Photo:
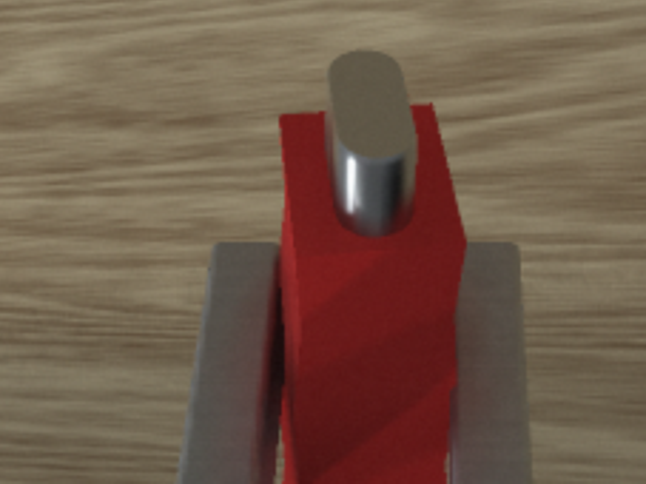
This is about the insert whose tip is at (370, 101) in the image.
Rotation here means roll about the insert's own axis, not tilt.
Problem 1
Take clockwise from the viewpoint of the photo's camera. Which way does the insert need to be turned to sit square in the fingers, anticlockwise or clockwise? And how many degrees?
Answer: 9 degrees clockwise
